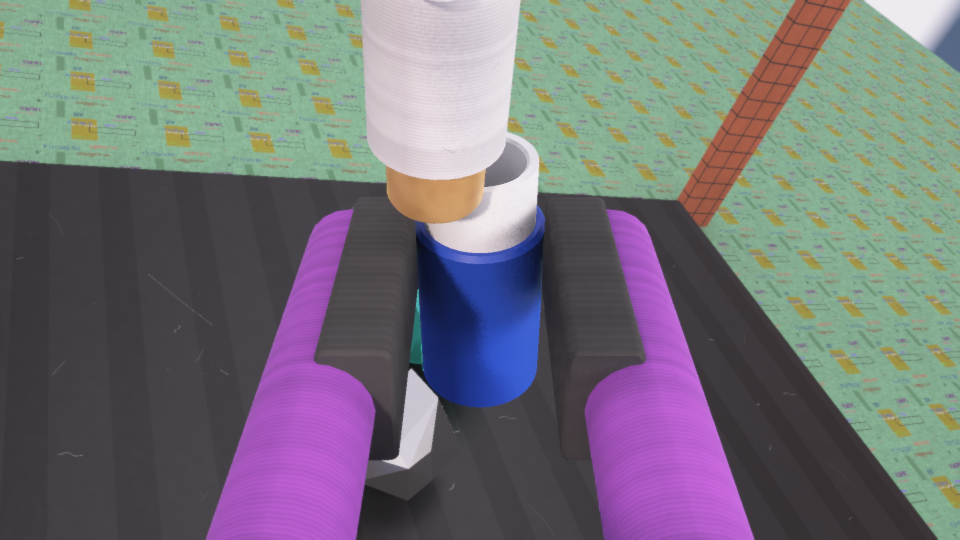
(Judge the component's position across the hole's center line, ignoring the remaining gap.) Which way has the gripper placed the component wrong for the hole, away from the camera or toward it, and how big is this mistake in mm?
Toward the camera, 10 mm.
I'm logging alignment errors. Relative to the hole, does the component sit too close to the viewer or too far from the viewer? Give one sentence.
It sits too close to the viewer.
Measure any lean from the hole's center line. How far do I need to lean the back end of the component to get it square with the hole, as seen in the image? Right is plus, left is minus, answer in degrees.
-3°
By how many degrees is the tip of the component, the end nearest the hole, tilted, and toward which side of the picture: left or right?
3° to the left
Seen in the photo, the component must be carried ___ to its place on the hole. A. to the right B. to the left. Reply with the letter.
A
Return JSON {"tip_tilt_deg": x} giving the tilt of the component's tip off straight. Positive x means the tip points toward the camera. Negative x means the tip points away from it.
{"tip_tilt_deg": -7}
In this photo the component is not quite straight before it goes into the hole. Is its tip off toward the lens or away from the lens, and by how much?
Away from the lens, 7°
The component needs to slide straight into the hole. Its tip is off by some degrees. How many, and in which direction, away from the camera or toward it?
7 degrees, away from the camera.
